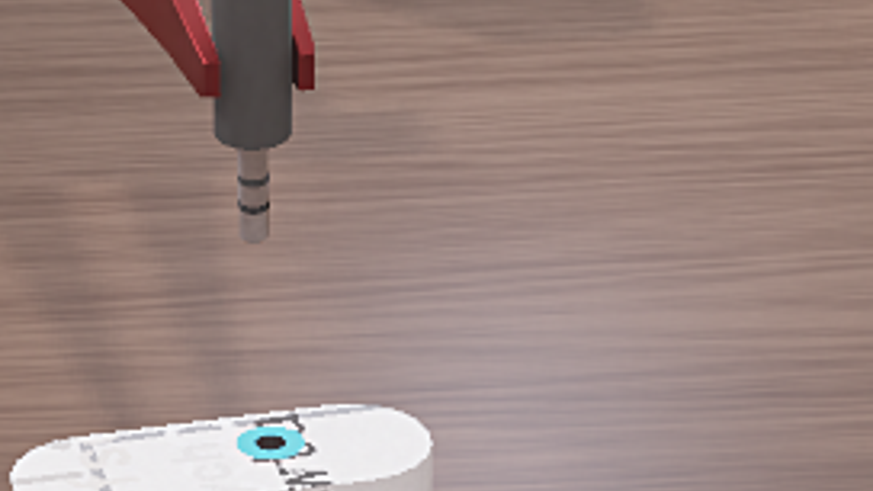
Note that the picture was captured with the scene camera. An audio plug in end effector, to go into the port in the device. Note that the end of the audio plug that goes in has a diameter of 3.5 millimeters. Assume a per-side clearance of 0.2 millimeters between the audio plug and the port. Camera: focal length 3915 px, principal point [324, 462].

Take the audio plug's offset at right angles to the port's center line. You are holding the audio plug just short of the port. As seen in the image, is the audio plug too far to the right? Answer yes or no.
No
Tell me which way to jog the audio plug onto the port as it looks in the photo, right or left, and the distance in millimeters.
Right, 2 millimeters
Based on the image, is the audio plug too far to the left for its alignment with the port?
Yes
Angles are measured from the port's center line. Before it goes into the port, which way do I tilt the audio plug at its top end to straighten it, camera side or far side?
Far side
